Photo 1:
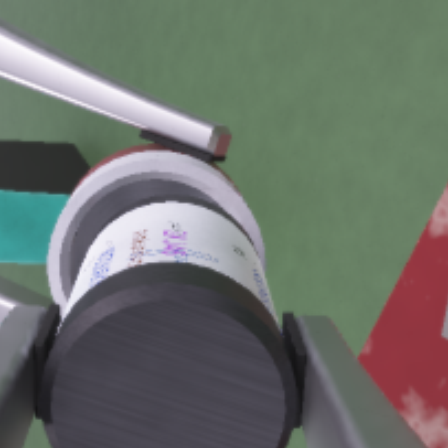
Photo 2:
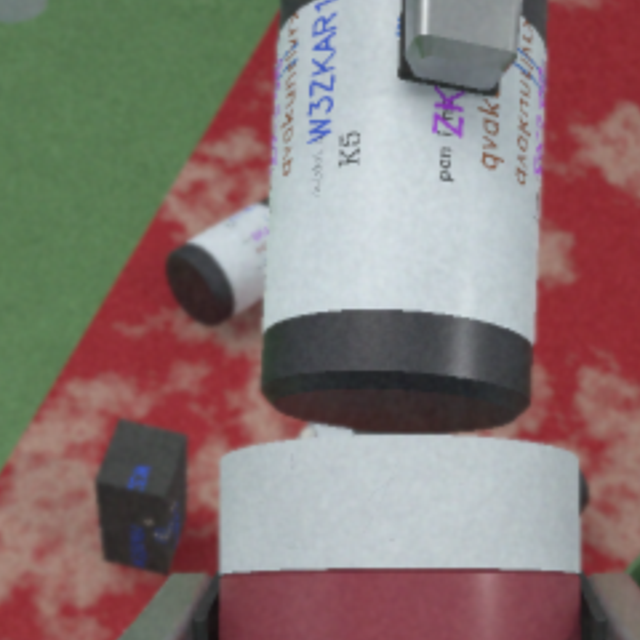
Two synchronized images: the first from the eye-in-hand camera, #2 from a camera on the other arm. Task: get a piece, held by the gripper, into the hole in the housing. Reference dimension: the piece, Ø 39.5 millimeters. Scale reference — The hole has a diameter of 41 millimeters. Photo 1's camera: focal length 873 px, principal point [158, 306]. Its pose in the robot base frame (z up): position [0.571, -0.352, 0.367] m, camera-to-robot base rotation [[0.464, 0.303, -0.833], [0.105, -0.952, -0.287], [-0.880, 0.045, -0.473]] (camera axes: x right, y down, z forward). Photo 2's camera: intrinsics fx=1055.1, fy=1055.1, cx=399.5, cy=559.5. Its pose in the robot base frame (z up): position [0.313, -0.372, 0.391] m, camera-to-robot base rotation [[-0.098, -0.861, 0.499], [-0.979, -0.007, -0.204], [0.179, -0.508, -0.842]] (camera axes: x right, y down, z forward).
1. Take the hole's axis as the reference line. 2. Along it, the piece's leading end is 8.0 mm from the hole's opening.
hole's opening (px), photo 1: [156, 268]
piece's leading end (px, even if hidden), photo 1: [172, 279]
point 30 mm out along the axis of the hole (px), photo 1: [156, 306]
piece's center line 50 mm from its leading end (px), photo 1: [169, 369]
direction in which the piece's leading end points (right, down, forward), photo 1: [0.02, -0.33, 0.94]
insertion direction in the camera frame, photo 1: [0.00, -0.29, 0.96]
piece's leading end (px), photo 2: [395, 413]
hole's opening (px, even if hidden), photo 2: [399, 464]
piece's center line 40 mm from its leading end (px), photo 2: [407, 145]
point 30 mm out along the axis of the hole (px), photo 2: [398, 257]
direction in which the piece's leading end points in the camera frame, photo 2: [-0.05, 1.00, -0.04]
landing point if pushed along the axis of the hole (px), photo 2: [395, 467]
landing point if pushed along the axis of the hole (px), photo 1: [171, 270]
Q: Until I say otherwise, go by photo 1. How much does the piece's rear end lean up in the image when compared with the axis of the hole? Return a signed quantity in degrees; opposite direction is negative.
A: -2.5
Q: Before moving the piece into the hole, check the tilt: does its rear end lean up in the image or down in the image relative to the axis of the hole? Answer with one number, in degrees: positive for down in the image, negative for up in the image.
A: 2.5
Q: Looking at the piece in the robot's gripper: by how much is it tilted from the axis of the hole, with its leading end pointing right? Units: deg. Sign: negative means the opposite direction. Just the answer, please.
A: 1.6
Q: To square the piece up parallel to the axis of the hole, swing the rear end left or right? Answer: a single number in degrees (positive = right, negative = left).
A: 1.6
